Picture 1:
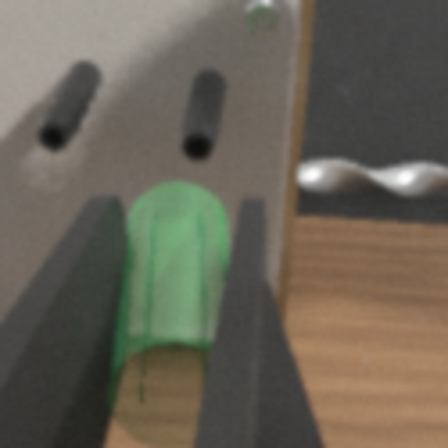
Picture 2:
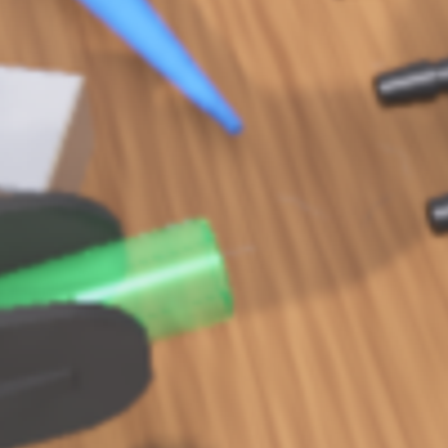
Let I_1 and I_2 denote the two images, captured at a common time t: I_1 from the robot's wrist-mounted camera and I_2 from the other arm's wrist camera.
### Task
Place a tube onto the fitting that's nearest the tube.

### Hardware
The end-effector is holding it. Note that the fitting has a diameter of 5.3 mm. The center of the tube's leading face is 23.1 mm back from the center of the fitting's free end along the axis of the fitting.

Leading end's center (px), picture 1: (177, 226)
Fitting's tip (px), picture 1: (197, 147)
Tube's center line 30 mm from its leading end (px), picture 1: (174, 371)
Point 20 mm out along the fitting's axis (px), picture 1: (185, 210)
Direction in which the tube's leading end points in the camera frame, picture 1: [-0.06, -0.46, 0.89]
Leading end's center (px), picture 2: (217, 267)
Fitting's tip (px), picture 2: (430, 218)
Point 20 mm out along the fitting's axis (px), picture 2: (247, 261)
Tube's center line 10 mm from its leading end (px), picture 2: (125, 295)
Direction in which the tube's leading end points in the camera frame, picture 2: [0.94, -0.27, 0.18]
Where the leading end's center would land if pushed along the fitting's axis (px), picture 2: (428, 218)
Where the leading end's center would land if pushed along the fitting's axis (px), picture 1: (192, 152)
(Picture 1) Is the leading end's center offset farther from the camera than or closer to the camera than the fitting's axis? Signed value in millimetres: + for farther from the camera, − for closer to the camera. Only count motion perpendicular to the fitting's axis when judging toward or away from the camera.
0.8
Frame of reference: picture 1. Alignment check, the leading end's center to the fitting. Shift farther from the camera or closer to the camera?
Closer
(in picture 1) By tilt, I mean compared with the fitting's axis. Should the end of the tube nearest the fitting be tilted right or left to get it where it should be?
right
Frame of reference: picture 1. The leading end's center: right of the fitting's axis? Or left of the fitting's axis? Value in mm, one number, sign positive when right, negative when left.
-0.5
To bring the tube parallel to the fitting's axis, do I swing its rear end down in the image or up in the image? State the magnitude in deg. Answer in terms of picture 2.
Up, 4°
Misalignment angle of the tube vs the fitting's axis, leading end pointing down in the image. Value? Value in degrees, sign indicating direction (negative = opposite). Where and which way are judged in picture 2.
-4
